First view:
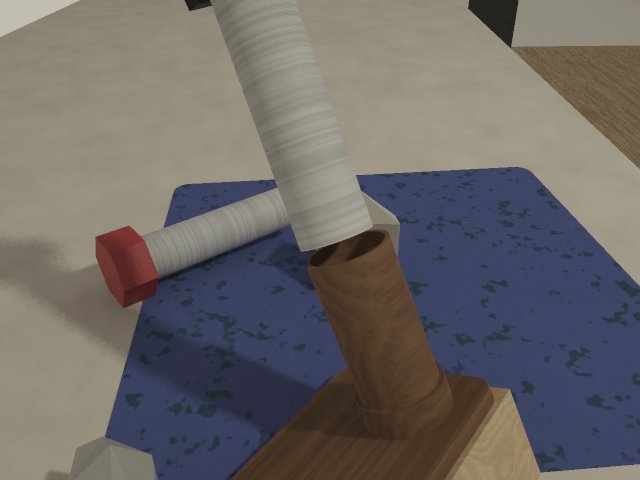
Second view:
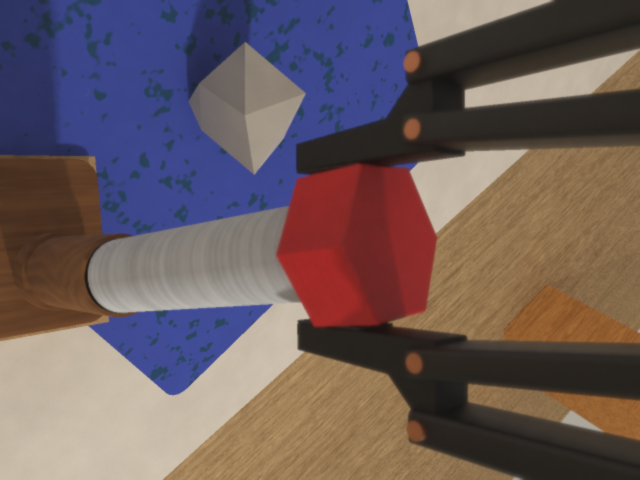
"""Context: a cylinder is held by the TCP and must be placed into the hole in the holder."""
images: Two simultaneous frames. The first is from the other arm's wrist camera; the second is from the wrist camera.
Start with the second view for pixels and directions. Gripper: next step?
Tilt the cylinder's tail end 6 degrees toward the bottom of the picture and 6 degrees toward the viewer, pivoting on its leading end. Shift the cylinder 2.7 mm away from the viewer. Then push it straight in.
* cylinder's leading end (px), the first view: (336, 237)
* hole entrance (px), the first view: (346, 248)
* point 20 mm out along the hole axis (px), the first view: (327, 199)
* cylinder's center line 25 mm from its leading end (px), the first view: (313, 173)
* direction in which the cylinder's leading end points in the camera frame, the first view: [0.33, 0.94, 0.10]
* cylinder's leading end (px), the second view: (122, 275)
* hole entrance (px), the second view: (122, 275)
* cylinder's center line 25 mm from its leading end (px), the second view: (160, 270)
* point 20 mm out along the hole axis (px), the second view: (146, 277)
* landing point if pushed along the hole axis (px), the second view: (115, 275)
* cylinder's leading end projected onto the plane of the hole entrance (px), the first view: (341, 251)
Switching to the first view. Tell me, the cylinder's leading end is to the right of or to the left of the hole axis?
left
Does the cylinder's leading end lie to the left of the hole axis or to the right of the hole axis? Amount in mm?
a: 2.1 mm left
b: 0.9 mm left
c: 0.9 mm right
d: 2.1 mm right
a
